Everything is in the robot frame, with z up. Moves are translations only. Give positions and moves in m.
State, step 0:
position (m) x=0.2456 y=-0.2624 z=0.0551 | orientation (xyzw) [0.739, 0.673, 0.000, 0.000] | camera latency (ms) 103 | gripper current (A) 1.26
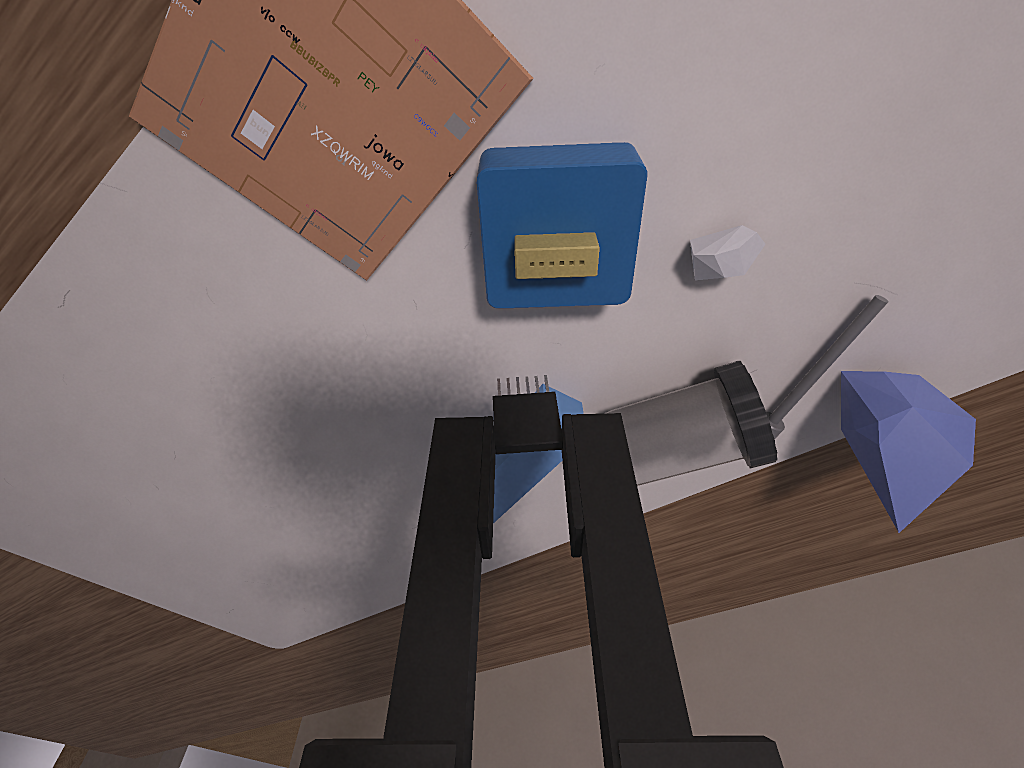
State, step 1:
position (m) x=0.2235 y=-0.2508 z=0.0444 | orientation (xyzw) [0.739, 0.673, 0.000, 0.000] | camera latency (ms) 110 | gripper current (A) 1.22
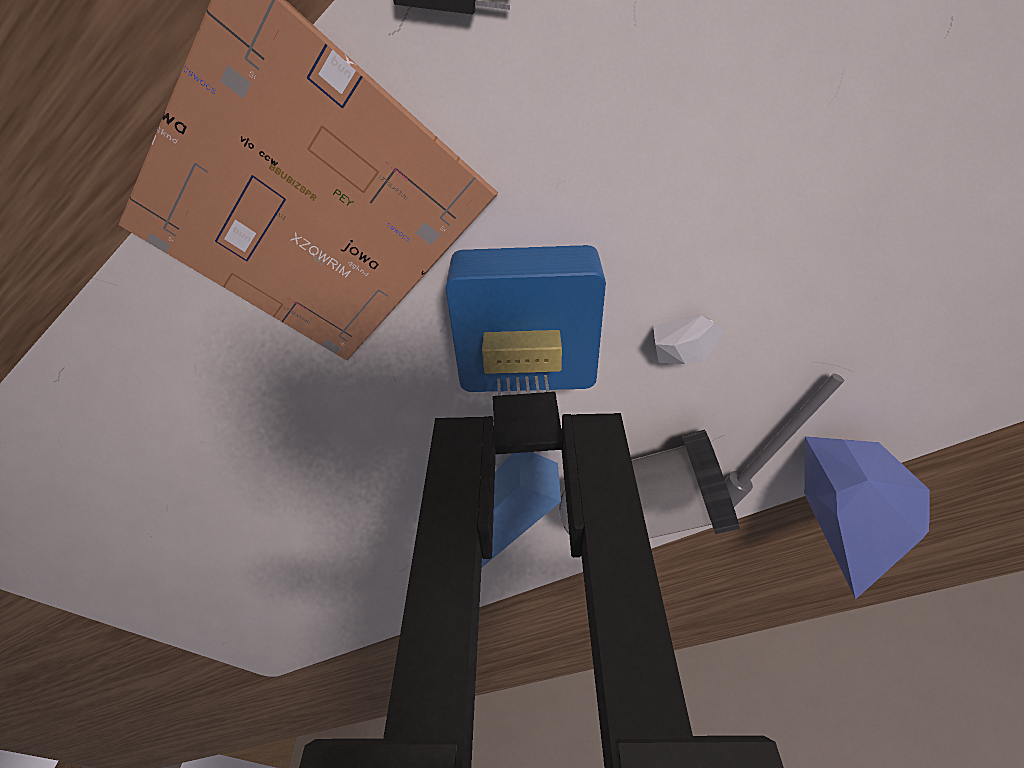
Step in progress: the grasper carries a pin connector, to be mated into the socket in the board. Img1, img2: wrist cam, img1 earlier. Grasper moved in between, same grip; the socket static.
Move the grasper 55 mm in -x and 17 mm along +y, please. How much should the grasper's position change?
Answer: x=-0.0550 y=0.0170 z=0.0000
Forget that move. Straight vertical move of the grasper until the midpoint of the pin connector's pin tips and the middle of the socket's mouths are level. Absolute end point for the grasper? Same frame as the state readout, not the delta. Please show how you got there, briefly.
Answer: Now at x=0.2235 y=-0.2508 z=0.0444
Move by x=0.0000 y=0.0000 z=-0.0030
x: 0.2235 + 0.0000 = 0.2235
y: -0.2508 + 0.0000 = -0.2508
z: 0.0444 - 0.0030 = 0.0414
Final answer: x=0.2235 y=-0.2508 z=0.0414
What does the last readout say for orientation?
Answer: [0.739, 0.673, 0.000, 0.000]
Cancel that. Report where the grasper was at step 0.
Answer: x=0.2456 y=-0.2624 z=0.0551
